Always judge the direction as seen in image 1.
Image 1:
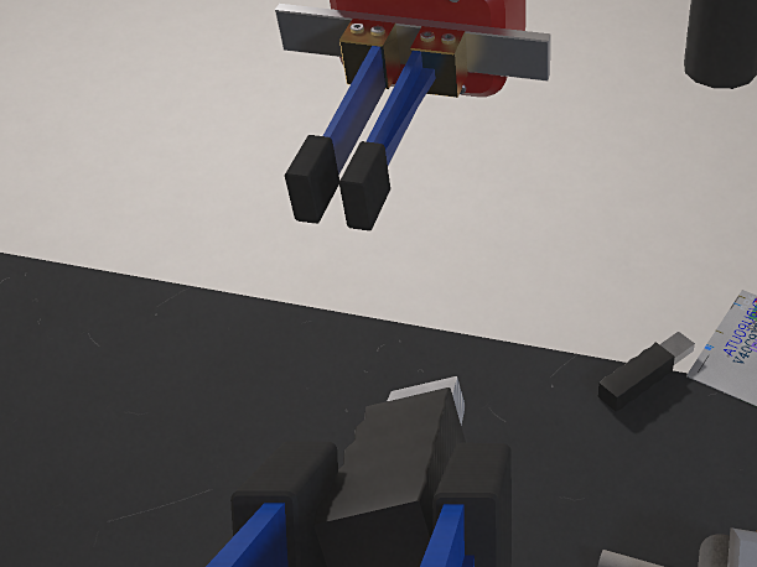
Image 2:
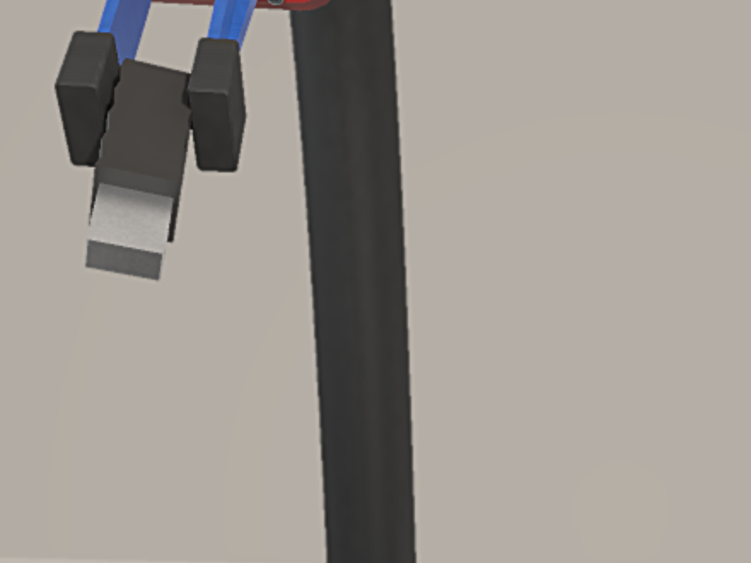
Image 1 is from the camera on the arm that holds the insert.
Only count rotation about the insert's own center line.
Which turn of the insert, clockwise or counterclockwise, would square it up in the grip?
Clockwise
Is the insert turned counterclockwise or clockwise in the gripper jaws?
Counterclockwise
